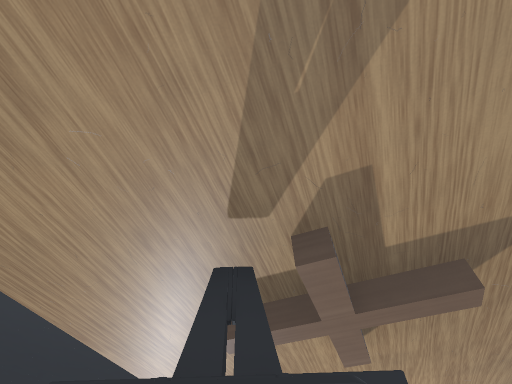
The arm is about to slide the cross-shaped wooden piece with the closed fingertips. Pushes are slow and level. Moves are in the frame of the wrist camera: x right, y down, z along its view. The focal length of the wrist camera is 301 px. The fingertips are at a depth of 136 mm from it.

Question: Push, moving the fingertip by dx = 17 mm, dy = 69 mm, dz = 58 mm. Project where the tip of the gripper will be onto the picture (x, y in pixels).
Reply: (266, 353)

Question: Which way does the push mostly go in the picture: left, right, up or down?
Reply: down

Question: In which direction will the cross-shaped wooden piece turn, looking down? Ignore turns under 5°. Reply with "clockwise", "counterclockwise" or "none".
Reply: counterclockwise
